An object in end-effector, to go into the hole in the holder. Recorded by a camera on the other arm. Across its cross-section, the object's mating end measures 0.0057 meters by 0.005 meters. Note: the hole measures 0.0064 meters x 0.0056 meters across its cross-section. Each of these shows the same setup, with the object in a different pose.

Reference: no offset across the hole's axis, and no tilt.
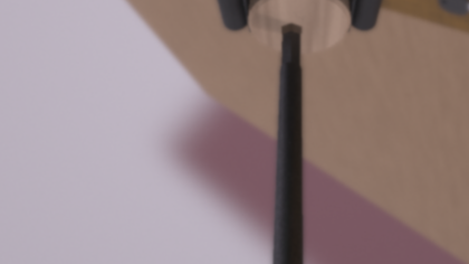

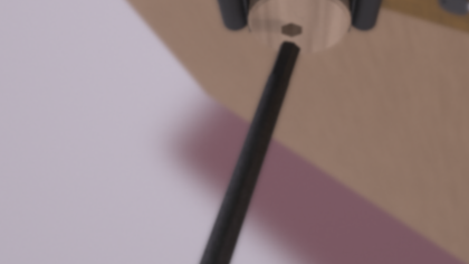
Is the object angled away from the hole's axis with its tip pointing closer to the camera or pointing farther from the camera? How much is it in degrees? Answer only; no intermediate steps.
6.4° closer
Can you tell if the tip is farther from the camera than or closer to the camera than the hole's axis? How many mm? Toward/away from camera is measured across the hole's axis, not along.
0.2 mm closer
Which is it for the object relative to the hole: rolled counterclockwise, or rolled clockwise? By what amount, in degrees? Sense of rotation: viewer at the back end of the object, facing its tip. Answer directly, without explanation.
22.5° clockwise
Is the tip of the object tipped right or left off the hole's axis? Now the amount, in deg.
16.2° right
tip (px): [290, 45]
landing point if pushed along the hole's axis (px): [291, 29]

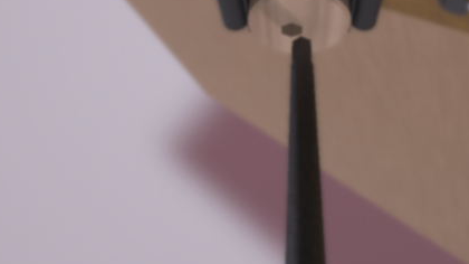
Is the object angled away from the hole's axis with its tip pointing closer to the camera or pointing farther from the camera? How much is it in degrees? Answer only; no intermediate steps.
21.7° farther
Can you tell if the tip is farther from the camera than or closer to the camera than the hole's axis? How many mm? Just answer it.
0.1 mm closer
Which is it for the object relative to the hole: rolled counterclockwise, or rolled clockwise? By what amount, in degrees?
4.8° counterclockwise
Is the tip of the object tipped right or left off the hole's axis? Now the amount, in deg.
0.0°
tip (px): [301, 44]
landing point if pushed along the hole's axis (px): [301, 29]
